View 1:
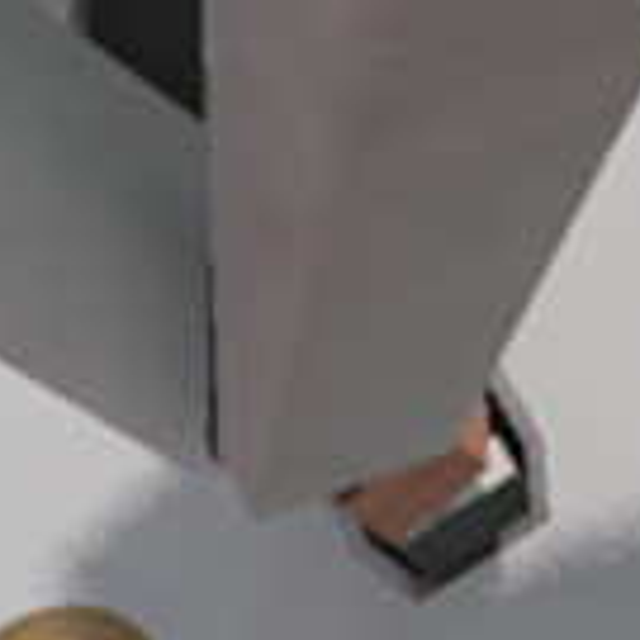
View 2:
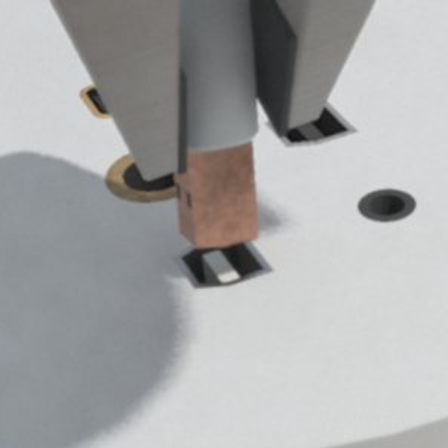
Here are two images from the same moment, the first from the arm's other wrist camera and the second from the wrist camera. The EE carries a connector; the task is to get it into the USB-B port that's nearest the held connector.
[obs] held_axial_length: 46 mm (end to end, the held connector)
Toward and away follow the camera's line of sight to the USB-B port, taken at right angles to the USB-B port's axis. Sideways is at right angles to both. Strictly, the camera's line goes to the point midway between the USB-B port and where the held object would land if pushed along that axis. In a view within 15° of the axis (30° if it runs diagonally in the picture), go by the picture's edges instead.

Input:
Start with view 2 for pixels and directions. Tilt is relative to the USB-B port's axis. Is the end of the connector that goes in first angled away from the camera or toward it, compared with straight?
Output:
toward

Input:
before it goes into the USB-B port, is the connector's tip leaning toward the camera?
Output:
yes

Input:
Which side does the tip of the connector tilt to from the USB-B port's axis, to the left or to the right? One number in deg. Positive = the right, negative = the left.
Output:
-1.8

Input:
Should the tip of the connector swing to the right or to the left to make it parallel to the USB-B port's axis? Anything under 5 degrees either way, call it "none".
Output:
none

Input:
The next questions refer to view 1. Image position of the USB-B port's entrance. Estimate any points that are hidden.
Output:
[440, 484]

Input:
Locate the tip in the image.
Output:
[415, 450]

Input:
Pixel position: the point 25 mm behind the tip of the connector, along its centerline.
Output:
[69, 223]

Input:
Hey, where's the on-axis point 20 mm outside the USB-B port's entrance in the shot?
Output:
[282, 287]

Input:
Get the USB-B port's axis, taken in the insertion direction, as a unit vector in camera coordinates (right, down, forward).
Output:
[0.41, 0.23, 0.88]

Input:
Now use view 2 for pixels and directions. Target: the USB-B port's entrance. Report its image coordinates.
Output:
[220, 260]

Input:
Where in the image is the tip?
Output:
[217, 235]

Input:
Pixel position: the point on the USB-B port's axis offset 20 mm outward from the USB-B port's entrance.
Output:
[202, 112]

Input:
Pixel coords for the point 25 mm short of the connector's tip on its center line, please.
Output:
[198, 17]

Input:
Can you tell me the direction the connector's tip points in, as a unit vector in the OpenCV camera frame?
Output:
[0.10, 0.86, 0.50]

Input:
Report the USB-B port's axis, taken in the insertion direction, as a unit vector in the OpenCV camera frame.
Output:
[0.12, 0.71, 0.69]

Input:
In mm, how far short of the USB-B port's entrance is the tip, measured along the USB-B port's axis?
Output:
3.7 mm

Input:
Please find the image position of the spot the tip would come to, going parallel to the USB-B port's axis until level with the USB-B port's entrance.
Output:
[220, 261]

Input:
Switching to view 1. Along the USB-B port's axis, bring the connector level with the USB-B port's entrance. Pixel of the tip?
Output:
[442, 484]
